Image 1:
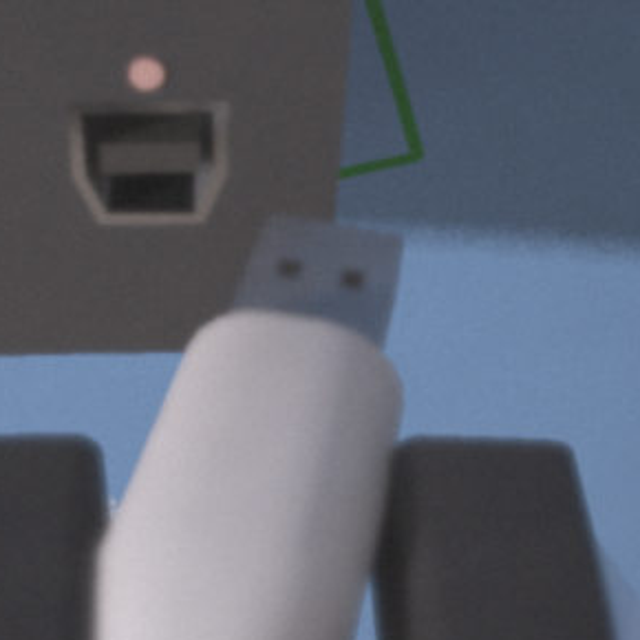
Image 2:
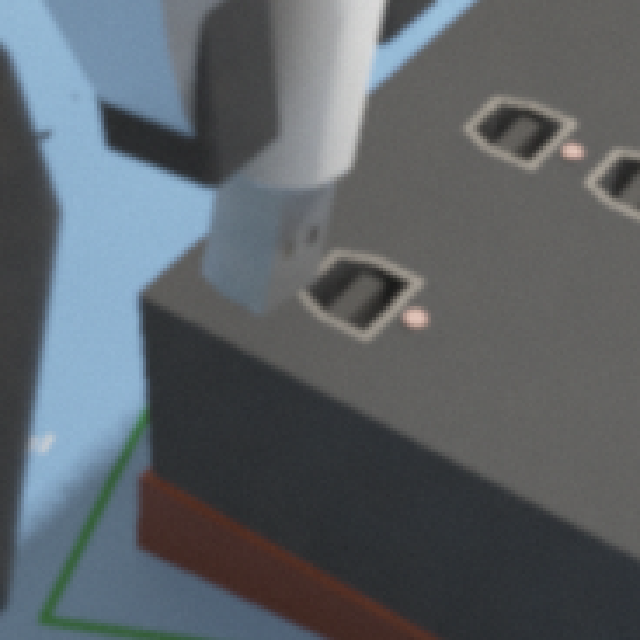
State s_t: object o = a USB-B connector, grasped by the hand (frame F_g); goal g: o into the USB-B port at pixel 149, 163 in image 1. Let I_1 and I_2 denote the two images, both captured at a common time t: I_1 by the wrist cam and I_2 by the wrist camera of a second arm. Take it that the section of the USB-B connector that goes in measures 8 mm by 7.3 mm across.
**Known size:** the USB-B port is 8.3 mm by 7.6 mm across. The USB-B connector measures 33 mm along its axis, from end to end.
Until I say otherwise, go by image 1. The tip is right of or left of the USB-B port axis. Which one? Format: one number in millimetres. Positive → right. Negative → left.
11.0
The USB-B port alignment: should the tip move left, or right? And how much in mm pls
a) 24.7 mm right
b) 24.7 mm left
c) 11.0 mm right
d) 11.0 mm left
d
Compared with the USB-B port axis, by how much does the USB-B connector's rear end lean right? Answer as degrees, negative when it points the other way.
-15
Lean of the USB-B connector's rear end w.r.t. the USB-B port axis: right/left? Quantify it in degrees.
15° left
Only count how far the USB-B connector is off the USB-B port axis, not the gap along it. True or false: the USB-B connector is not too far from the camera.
False
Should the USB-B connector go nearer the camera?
Yes
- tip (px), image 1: (333, 271)
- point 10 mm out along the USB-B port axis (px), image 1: (143, 246)
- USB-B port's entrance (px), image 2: (355, 290)
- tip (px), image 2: (255, 283)
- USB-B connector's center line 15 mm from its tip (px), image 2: (282, 125)
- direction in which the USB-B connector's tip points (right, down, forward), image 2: [-0.20, 0.82, 0.53]
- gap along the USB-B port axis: 7.8 mm
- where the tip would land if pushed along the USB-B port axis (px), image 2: (255, 346)
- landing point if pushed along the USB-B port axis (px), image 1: (322, 206)
